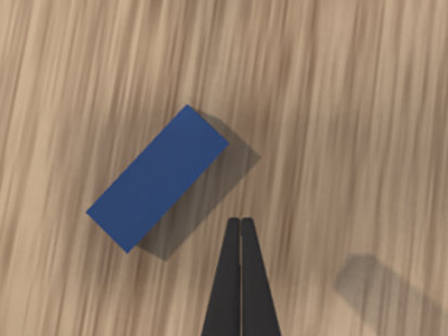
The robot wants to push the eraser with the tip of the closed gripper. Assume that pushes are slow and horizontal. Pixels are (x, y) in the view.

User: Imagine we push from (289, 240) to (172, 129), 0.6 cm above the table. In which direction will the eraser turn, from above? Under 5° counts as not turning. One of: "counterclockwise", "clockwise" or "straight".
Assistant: counterclockwise
